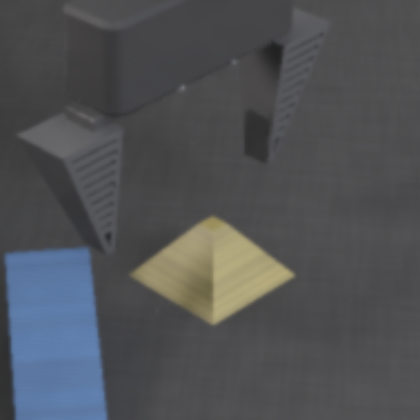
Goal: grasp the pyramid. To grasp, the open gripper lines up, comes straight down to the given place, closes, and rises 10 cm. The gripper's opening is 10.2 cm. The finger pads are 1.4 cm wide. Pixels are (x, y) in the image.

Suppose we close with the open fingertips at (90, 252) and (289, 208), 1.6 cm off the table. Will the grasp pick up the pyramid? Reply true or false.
false
